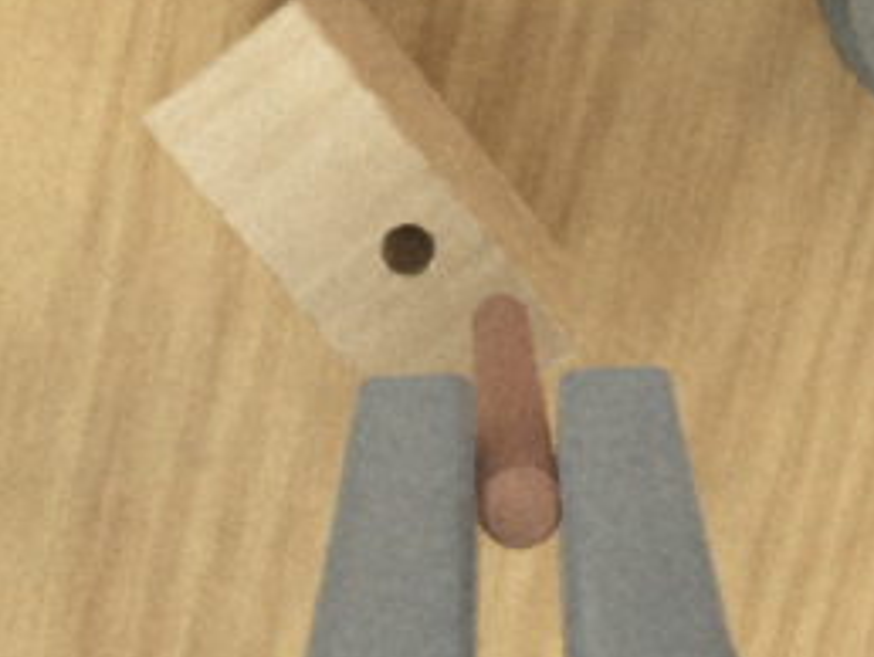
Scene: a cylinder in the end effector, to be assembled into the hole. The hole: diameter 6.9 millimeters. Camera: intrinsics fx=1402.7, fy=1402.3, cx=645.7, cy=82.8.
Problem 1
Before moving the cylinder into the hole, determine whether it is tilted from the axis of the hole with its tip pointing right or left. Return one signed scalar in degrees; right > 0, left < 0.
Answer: -1.4
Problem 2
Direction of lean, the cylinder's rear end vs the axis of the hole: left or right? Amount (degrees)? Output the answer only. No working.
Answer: right, 1.4°
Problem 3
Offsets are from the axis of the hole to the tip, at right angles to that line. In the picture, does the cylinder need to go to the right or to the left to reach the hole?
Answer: It needs to go to the left.
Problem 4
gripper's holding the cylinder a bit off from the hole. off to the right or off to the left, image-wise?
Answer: to the right
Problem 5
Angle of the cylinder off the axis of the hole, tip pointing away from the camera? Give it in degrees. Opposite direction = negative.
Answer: 2.6
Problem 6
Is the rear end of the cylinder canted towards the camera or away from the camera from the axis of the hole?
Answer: towards
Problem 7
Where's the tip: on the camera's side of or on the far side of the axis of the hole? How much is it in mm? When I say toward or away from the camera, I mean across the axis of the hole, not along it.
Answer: far side, 2 mm
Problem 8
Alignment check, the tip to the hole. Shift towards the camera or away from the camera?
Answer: towards
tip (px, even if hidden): (500, 320)
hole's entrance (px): (407, 250)
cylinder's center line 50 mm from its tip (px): (518, 486)
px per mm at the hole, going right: 8.0
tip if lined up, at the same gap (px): (396, 293)
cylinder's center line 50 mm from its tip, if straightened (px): (499, 513)
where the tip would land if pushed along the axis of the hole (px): (500, 274)
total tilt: 3.0°
